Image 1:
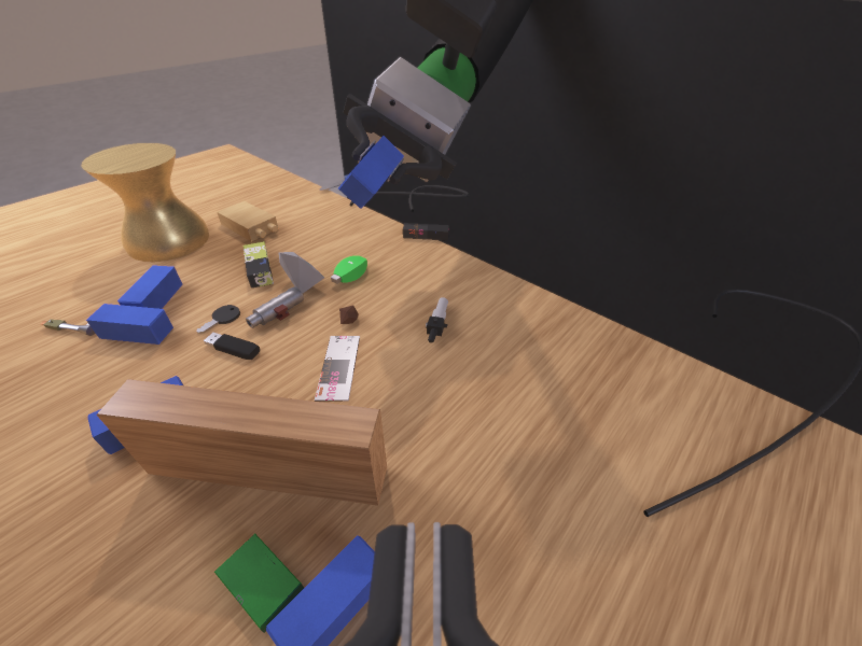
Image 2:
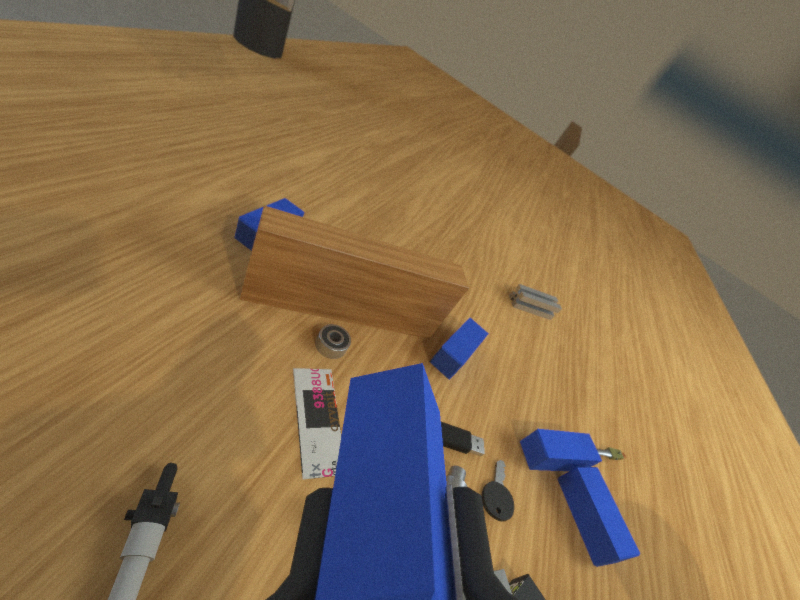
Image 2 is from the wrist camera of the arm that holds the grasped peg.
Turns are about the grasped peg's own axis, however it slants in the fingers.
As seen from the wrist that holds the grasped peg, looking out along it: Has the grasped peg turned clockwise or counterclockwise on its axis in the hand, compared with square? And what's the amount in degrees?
counterclockwise, 15°

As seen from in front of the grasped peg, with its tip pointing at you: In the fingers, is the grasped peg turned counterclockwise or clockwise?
clockwise

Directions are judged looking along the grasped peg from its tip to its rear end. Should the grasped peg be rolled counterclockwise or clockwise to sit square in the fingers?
counterclockwise

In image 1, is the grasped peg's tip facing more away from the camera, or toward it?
toward
